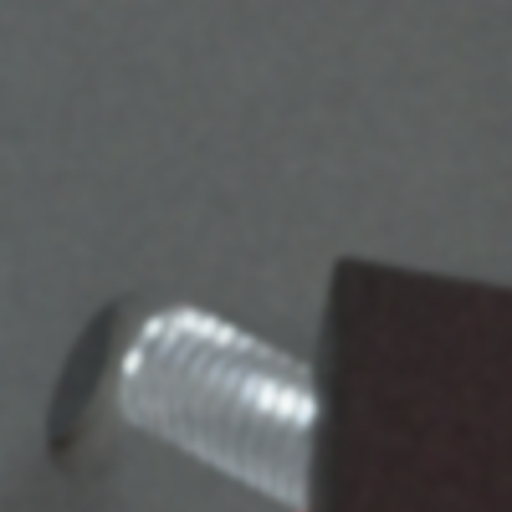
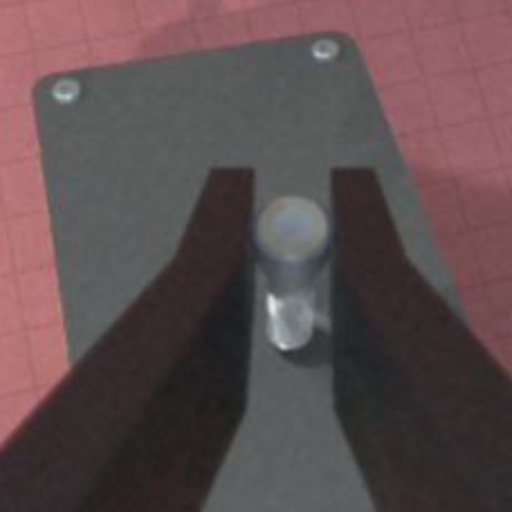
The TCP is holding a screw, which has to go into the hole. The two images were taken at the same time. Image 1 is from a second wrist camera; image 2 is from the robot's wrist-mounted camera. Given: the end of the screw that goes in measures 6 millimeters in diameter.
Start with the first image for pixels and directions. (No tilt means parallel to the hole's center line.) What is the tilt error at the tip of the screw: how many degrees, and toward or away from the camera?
6° away from the camera
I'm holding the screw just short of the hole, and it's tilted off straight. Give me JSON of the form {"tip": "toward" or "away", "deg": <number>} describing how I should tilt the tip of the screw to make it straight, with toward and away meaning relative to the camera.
{"tip": "toward", "deg": 6}
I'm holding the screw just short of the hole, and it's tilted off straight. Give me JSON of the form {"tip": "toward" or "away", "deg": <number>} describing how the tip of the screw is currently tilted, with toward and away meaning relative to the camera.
{"tip": "away", "deg": 6}
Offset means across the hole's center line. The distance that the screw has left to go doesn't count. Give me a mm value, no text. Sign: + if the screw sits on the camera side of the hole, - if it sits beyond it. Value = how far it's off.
1.8
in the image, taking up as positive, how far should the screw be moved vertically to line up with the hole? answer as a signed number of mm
-1.9 mm
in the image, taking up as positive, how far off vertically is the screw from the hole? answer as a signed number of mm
+1.9 mm
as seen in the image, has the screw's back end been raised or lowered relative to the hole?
it's been lowered.
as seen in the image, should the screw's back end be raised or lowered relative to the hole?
it should be raised.
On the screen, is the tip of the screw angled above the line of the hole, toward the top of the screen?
Yes
